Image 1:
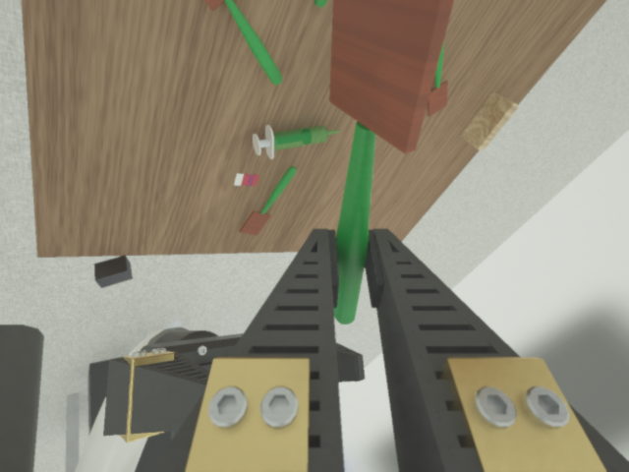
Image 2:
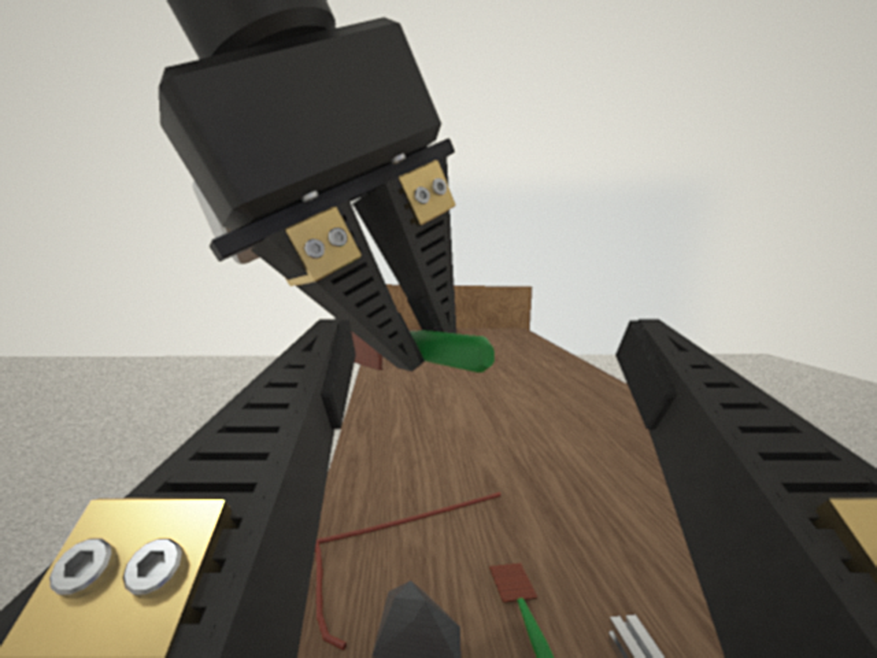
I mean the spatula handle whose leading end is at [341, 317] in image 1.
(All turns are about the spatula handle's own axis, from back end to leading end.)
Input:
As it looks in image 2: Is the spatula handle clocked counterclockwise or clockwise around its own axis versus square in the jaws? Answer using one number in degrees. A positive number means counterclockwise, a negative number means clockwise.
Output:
-27
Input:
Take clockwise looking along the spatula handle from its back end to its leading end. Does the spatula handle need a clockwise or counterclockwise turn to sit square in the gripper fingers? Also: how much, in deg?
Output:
Clockwise, 27°
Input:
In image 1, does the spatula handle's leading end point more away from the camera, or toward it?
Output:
Away
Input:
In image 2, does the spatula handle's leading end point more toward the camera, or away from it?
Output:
Toward
